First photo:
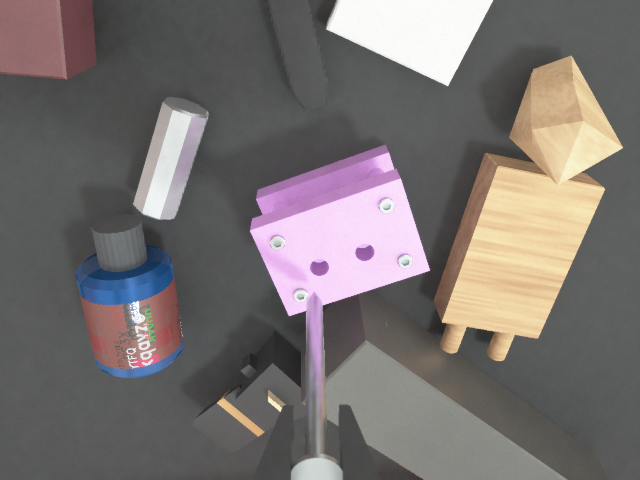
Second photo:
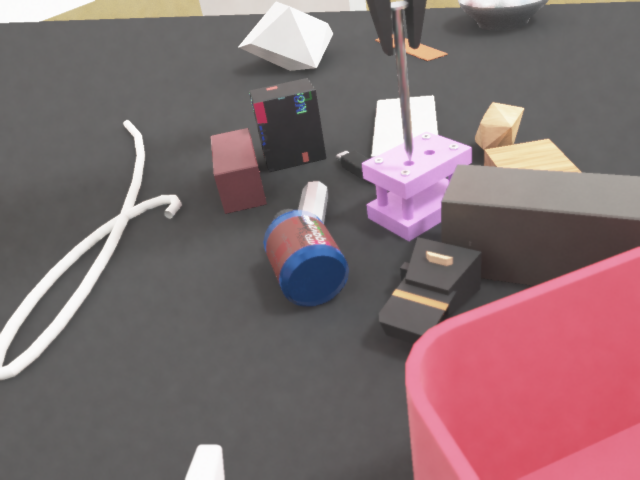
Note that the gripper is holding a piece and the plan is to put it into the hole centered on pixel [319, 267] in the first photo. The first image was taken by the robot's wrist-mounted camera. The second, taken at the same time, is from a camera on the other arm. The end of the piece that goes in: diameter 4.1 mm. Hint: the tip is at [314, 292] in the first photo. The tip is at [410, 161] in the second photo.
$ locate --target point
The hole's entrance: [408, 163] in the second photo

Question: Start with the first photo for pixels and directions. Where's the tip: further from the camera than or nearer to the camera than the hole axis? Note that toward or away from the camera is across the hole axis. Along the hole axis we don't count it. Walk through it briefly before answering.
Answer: The first photo: tip at [314, 292], hole at [319, 267]
The second photo: tip at [410, 161], hole at [408, 163]
Let g be the gap along the axis, d the offset away from the first photo's camera, and s the offset to the right in the first photo
s ≈ -1.7 mm
In the first photo it looks 6.5 mm out along the axis: 0.47 g + 0.88 d + 0.01 s = 6.5
In the second photo it looks 0.8 mm out along the axis: 0.88 g - 0.43 d + 0.2 s = 0.8
Solving: g = 3.9 mm, d = 5.3 mm
So: further
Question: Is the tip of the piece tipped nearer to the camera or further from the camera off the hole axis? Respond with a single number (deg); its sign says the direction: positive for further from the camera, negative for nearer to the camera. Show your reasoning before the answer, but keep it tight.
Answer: If it were straight, the piece would be seen about 31° from end-on
It's seen about 29° from end-on
Its rear end leans 31 - 29 = 2° nearer to the camera, so its tip points further from the camera
So: 2
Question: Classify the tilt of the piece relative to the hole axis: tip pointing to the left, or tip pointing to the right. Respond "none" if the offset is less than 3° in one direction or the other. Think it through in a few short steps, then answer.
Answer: Tip at [314, 292]
50 mm back along its center line: [315, 421]
If it were straight, that would be at [319, 428]
The difference has a component of 3.1 px to the left
At about 5.33 px/mm, that's 3.1 / 5.33 = 0.6 mm
Its rear end leans asin(0.6 / 50) = 1° that way, so its tip points to the right
So: none
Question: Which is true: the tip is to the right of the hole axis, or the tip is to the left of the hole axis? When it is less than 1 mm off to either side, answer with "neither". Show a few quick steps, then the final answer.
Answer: Tip at [314, 292], hole at [319, 267]
Gap along the axis ≈ 3.9 mm
Pushed straight in, it lands at [313, 285]
Its miss has a component of 6.3 px to the left
Scale that way ≈ 3.71 px/mm
Offset = 6.3 / 3.71 = 1.7 mm
So: left
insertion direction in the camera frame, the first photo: [-0.03, -0.43, 0.90]
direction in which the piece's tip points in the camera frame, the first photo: [-0.02, -0.40, 0.92]
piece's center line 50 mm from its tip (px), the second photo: [399, 42]
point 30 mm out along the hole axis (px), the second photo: [404, 98]
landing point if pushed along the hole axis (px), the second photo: [410, 169]
